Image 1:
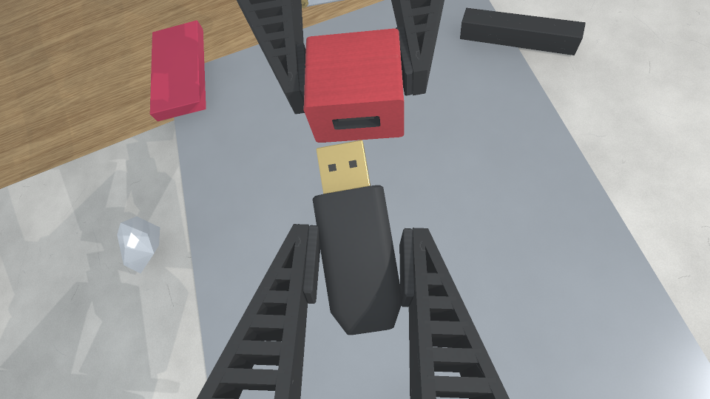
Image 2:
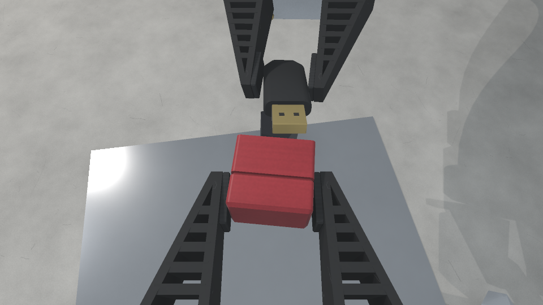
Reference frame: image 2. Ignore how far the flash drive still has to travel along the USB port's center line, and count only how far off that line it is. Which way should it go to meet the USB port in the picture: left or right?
Left
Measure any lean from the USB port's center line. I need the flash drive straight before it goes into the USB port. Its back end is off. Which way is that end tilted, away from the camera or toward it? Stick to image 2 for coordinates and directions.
Away from the camera.
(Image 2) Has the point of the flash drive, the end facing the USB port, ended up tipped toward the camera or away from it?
Toward the camera
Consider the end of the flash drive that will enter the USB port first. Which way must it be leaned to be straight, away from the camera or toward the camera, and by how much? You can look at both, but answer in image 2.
Away from the camera, 19°
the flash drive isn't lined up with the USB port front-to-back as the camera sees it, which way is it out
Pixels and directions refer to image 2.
forward, toward the camera
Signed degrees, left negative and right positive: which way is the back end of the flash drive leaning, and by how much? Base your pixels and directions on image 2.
-6°
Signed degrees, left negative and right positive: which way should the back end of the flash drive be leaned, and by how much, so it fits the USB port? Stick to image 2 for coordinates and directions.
+6°
